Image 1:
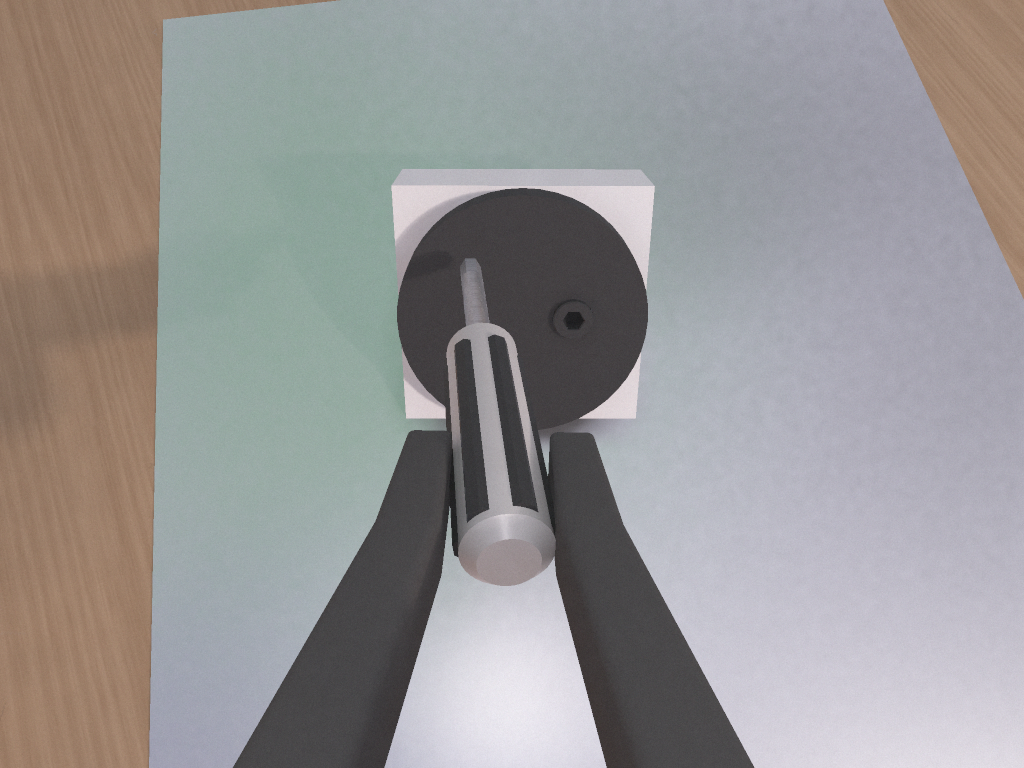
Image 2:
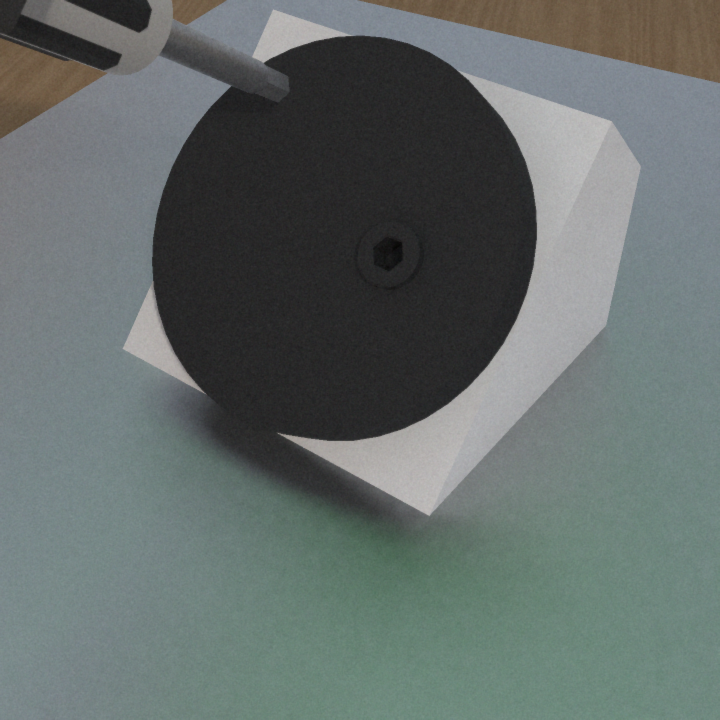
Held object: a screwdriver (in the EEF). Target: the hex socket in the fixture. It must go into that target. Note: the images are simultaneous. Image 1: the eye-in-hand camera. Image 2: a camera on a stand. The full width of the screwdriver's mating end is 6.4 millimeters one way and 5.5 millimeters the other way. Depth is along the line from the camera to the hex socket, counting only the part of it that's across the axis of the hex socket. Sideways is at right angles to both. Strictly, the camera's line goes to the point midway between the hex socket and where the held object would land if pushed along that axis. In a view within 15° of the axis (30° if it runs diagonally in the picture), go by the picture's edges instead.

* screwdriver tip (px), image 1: (470, 266)
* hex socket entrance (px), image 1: (573, 321)
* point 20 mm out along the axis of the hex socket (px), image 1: (578, 344)
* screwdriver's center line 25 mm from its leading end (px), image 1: (475, 304)
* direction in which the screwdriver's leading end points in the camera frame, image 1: [-0.10, -0.55, 0.83]
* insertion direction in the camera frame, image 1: [-0.01, -0.43, 0.90]
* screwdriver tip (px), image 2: (277, 87)
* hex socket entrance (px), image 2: (387, 253)
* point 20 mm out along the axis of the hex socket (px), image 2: (342, 228)
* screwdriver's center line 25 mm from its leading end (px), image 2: (213, 58)
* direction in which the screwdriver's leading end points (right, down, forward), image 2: [0.39, -0.02, 0.92]
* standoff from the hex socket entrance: 9.0 mm
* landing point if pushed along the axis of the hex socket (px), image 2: (298, 102)
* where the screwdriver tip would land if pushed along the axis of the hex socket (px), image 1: (471, 258)
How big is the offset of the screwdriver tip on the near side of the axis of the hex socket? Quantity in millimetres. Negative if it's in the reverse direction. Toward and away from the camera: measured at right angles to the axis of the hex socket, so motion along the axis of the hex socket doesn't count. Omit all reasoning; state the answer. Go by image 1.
23.4
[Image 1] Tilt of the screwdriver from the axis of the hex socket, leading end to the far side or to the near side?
near side
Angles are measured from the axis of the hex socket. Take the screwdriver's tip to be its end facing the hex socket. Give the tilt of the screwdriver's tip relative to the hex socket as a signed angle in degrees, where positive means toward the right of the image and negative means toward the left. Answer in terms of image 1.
-5°
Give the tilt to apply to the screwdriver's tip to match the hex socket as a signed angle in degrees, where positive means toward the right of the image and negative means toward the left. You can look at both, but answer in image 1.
+5°
